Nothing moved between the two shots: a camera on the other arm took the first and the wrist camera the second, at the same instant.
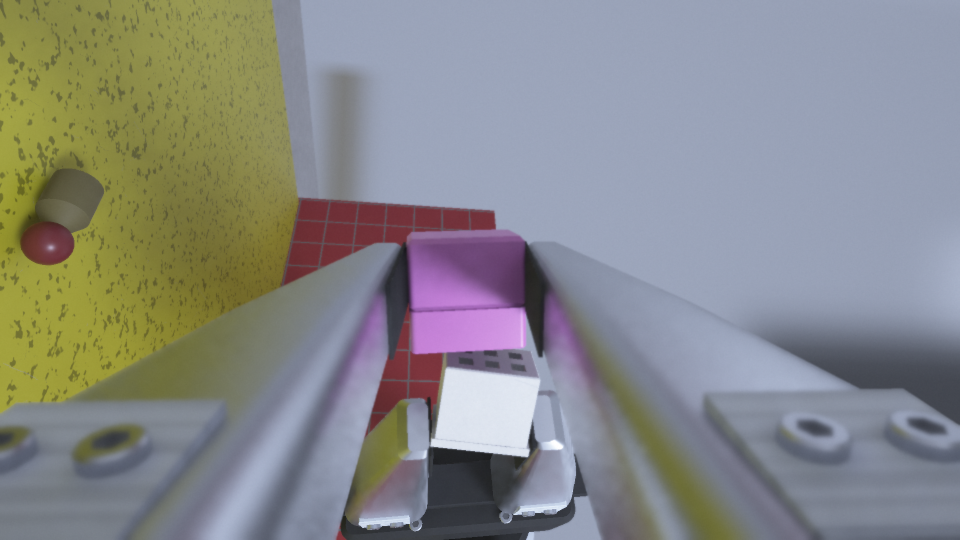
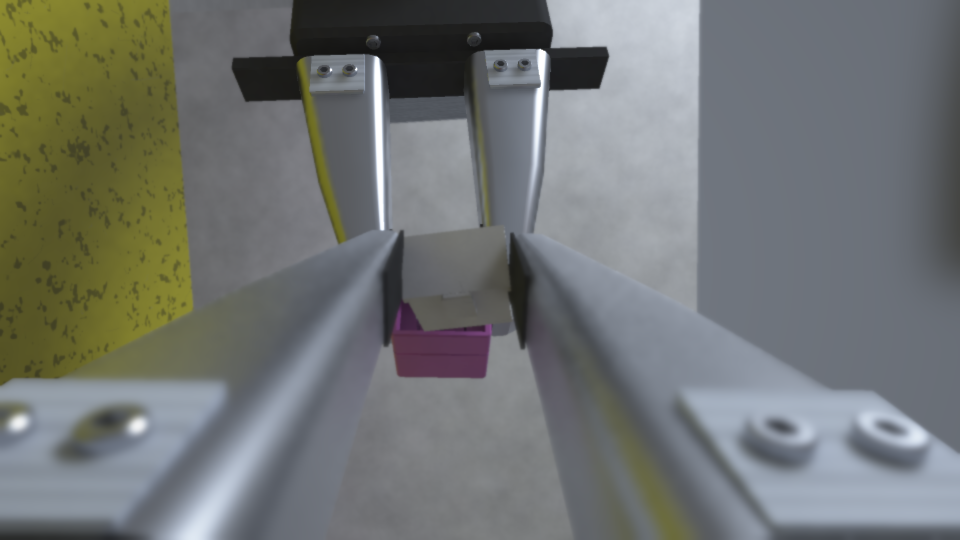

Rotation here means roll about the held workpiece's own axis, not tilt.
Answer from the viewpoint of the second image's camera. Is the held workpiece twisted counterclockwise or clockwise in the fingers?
counterclockwise

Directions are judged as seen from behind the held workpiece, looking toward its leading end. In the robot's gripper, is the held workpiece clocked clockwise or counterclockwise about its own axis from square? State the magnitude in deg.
4° counterclockwise

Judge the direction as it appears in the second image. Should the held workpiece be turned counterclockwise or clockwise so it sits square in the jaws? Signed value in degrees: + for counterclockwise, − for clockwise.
-4
